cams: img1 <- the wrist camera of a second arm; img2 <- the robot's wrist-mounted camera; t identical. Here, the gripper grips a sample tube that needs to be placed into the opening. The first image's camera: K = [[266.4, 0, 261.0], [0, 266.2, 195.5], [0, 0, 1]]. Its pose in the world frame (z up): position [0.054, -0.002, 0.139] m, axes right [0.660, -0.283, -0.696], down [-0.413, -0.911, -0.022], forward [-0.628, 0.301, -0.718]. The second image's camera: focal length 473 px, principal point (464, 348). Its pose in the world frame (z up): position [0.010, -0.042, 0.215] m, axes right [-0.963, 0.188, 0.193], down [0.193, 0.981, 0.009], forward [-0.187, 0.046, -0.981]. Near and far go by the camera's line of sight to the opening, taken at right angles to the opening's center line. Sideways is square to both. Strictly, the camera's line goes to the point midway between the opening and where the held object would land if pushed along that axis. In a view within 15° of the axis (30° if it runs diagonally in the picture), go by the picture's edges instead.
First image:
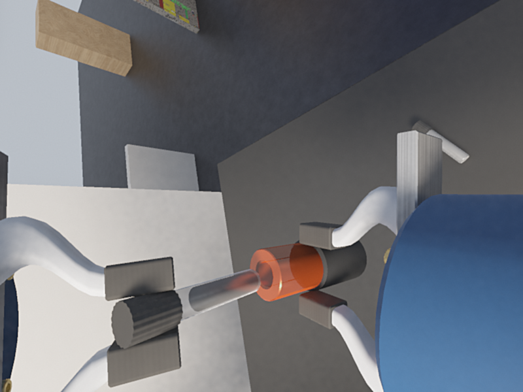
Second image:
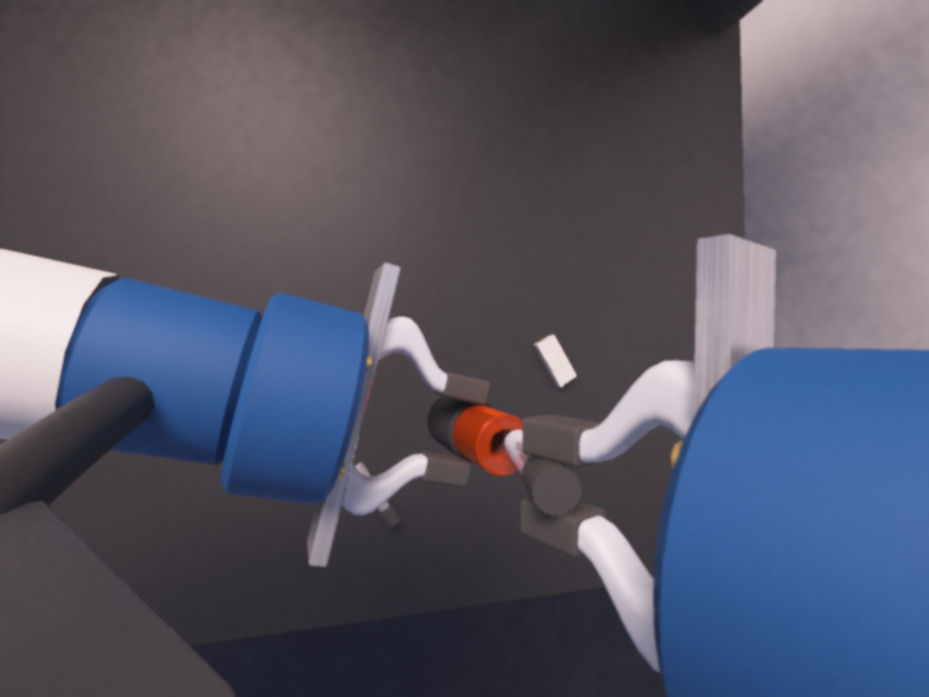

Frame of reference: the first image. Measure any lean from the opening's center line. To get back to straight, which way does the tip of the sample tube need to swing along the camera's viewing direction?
Toward the camera
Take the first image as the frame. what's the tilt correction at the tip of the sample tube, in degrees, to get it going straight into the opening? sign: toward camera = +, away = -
+17°
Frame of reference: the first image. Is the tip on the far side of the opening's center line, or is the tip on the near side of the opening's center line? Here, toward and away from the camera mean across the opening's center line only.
Far side
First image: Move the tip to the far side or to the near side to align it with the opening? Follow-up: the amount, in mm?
3 mm to the near side
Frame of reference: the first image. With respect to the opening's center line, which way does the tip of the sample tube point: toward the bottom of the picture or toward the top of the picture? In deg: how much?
3° up
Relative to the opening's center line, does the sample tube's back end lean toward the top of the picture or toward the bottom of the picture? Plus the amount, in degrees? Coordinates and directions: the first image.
3° down
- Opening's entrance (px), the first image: (263, 274)
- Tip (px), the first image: (252, 280)
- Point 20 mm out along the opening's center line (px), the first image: (221, 284)
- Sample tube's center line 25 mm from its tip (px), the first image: (207, 295)
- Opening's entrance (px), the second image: (504, 445)
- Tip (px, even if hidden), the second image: (517, 443)
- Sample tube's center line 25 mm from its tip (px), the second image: (532, 460)
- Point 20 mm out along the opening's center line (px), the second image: (532, 459)
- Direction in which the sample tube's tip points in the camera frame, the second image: [-0.05, 0.00, 1.00]
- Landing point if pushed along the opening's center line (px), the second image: (512, 440)
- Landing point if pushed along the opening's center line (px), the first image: (260, 278)
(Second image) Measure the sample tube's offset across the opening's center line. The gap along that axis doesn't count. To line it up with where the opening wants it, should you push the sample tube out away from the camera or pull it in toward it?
Pull in
